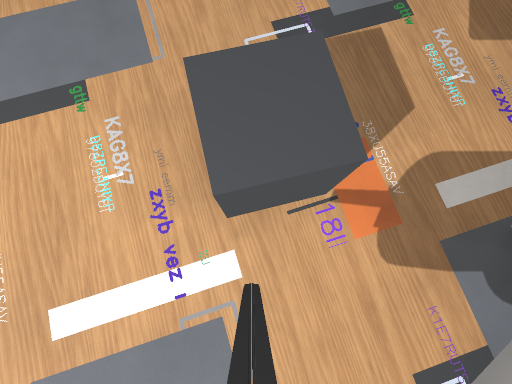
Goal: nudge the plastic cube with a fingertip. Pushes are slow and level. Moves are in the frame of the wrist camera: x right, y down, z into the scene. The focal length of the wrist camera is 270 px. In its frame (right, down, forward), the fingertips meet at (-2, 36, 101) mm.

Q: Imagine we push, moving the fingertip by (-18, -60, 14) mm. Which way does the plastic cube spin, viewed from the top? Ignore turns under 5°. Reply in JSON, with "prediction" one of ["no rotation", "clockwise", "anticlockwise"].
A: {"prediction": "clockwise"}

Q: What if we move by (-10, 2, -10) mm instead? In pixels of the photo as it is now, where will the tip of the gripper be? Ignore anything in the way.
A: (221, 303)

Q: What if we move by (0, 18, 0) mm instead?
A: (251, 335)

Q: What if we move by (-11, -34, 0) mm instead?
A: (221, 198)

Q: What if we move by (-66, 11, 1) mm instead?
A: (77, 317)

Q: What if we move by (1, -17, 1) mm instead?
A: (255, 242)

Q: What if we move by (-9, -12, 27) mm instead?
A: (232, 241)

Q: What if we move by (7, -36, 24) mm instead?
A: (268, 191)
